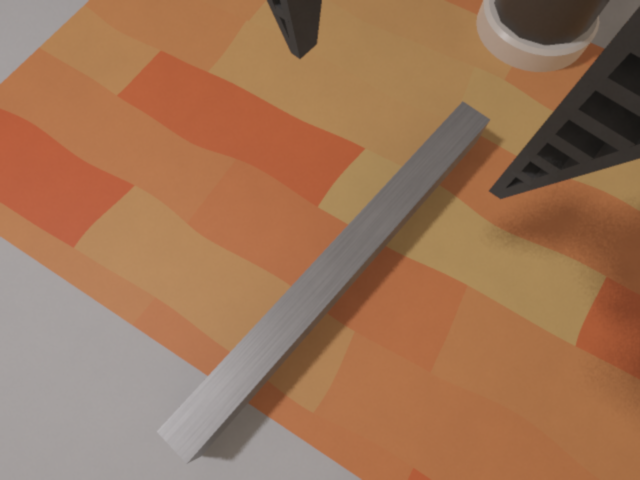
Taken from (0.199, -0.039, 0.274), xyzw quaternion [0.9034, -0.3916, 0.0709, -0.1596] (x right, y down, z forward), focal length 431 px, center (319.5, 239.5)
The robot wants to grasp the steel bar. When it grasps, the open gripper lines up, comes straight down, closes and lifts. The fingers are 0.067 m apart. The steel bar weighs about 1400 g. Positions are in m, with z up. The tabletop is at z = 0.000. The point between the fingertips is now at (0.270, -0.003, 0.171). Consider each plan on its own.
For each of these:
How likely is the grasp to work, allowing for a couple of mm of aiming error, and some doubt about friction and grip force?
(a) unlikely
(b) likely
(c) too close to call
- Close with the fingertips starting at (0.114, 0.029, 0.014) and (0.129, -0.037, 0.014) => a
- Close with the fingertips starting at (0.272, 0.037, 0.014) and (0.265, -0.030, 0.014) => c
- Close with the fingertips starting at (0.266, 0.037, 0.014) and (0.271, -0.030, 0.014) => b
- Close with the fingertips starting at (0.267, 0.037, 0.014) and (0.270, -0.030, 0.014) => b
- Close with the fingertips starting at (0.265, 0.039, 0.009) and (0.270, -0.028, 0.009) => b
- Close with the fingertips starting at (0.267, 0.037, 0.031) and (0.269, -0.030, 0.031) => a
